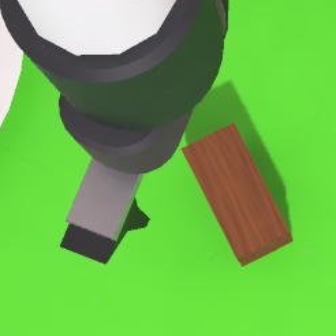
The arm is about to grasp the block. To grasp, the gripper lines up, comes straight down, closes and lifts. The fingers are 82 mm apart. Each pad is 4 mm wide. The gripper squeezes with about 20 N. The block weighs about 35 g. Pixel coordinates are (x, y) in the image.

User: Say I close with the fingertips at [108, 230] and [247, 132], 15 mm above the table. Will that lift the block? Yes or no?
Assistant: Yes
